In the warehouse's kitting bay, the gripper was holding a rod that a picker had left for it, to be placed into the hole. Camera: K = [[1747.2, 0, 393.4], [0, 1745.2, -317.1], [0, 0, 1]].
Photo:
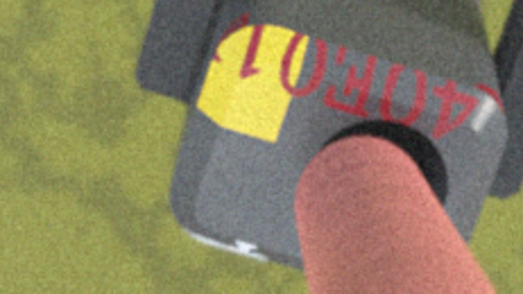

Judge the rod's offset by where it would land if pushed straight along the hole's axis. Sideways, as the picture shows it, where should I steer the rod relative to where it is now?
Further right
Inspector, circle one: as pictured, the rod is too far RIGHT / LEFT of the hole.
Left
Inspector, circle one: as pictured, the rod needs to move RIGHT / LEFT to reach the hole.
Right
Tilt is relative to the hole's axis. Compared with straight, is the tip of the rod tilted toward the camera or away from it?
The tip is tilted 17° away from the camera.
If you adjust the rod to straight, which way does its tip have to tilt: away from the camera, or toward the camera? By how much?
Toward the camera, 17 degrees
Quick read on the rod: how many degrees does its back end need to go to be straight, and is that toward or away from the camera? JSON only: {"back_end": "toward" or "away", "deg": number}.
{"back_end": "away", "deg": 17}
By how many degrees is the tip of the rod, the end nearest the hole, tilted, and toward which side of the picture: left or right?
4° to the left
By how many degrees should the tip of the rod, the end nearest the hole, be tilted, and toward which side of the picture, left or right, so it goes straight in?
4° to the right
